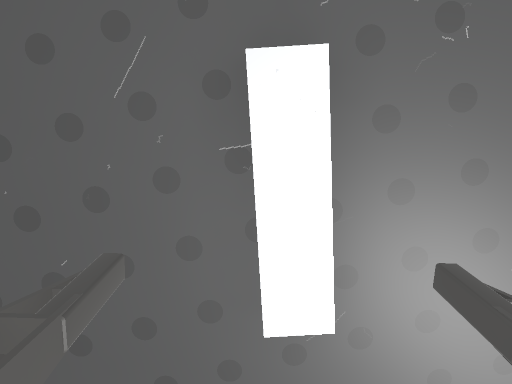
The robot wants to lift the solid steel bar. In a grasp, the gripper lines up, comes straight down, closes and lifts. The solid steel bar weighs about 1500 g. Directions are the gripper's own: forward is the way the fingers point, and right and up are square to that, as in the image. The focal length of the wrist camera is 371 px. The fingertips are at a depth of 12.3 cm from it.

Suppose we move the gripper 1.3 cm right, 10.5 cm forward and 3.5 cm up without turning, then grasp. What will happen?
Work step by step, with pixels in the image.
Open fingertips: (205, 140) and (378, 146)
Their height above the table: 0.8 cm
Way in: clear.
The fingers overlap it by 2.0 cm from their tips.
Width at the pads: 4.2 cm
Once gripped, the pads press on it about 5° from head-on.
Weight: about 1500 g
Center of mass: (291, 196), 3.1 cm horizontally from the middle of where it's gripped
That's more twist than the pads can resist.
Answer: It swings in the fingers, since they grip too far from its center of mass.
